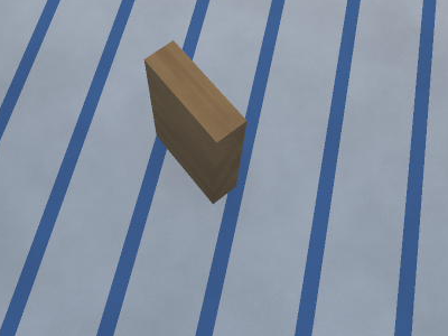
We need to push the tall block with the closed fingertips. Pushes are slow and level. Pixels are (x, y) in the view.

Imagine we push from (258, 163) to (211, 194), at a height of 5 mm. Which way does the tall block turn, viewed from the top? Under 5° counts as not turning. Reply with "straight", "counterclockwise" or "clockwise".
clockwise
